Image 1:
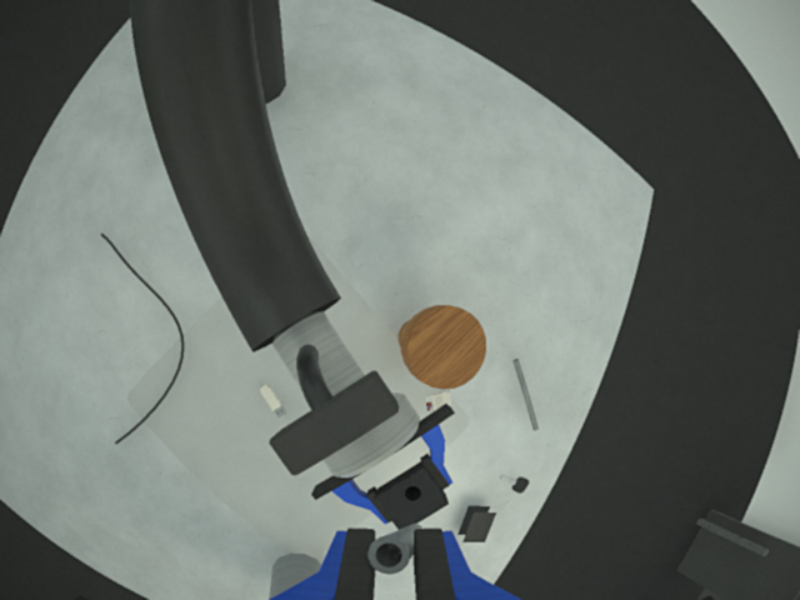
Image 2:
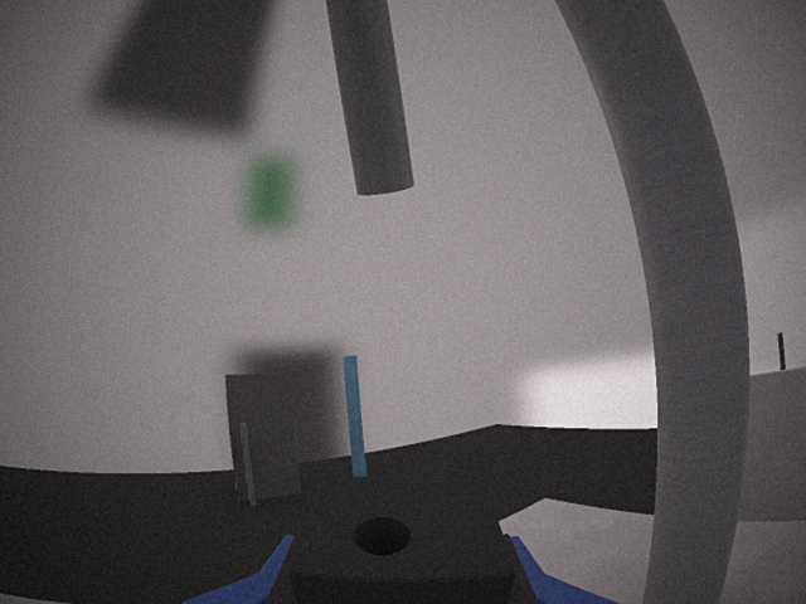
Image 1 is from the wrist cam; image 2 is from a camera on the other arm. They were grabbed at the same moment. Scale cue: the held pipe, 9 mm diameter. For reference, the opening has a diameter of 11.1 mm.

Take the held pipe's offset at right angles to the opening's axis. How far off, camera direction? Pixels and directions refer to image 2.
4 mm too far from the camera.
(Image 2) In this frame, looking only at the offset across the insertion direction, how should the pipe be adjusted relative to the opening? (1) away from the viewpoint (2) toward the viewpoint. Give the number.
2
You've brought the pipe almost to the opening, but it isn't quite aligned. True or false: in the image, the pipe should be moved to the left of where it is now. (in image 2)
True
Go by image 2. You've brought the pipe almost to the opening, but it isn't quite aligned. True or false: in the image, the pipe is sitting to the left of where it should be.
False
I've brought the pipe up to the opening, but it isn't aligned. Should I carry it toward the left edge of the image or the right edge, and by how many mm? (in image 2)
The left edge, 1 mm
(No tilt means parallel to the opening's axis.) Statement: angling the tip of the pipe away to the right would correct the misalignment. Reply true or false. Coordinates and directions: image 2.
false
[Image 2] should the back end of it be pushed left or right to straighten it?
right
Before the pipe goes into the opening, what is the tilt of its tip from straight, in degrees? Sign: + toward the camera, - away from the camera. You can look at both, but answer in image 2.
-17.4°
